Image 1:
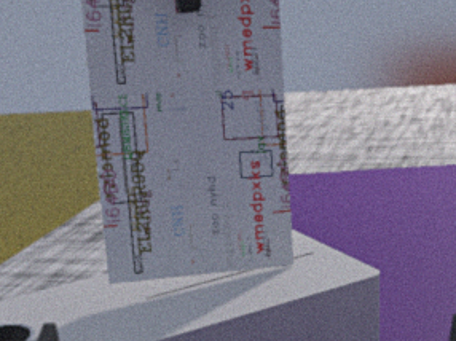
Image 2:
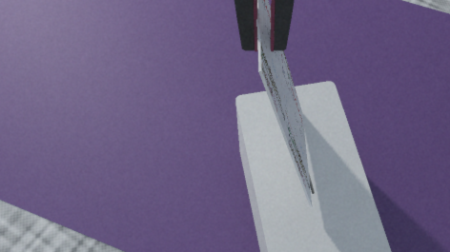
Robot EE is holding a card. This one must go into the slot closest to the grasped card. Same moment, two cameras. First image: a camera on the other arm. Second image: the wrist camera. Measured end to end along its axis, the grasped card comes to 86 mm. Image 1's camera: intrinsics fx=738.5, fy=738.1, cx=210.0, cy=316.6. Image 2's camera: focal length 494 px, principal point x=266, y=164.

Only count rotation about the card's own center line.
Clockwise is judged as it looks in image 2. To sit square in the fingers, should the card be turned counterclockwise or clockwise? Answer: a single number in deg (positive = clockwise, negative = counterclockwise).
2

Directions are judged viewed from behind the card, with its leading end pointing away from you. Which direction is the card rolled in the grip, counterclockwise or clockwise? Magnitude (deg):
2 degrees counterclockwise

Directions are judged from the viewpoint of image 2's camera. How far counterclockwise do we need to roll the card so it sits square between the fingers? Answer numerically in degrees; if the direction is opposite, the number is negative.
-2
